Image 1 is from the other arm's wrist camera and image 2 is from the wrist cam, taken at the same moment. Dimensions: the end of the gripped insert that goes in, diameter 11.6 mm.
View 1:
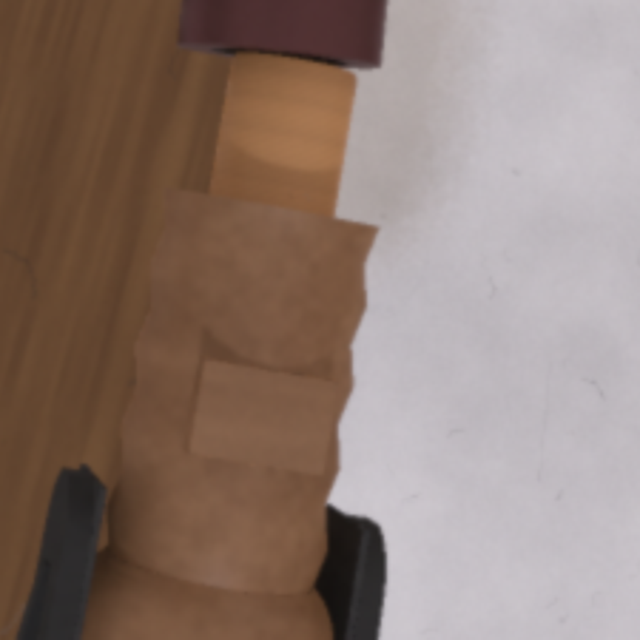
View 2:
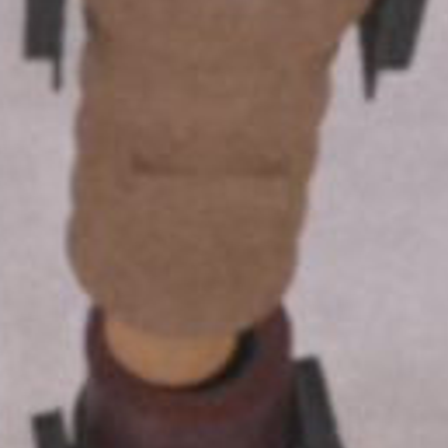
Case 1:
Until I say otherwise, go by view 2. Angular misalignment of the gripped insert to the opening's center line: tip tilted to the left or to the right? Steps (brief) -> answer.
Tip at (169,332)
30 mm back along its center line: (199,114)
If it were straight, that would be at (172,111)
The difference has a component of 27.2 px to the right
At about 12.59 px/mm, that's 27.2 / 12.59 = 2.2 mm
Its back end leans asin(2.2 / 30) = 4° that way, so its tip points to the left
=> Left
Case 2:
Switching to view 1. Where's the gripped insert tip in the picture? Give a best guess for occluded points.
(295,64)
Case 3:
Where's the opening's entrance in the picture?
(278,56)
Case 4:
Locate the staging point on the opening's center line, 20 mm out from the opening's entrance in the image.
(255,276)
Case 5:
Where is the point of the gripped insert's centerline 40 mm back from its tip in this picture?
(220,505)
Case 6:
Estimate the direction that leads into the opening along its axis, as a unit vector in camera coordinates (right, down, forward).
[0.11, -0.99, 0.10]
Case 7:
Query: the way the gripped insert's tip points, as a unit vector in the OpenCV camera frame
[0.18, -0.98, 0.12]
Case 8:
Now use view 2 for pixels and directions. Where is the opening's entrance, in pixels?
(188,334)
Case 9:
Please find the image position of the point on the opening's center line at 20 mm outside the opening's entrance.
(191,193)
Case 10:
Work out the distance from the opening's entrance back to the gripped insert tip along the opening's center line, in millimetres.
0.5 mm
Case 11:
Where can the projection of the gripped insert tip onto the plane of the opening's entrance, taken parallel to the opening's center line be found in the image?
(169,335)
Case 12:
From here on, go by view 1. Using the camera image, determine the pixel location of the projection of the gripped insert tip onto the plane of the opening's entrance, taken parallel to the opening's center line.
(296,58)
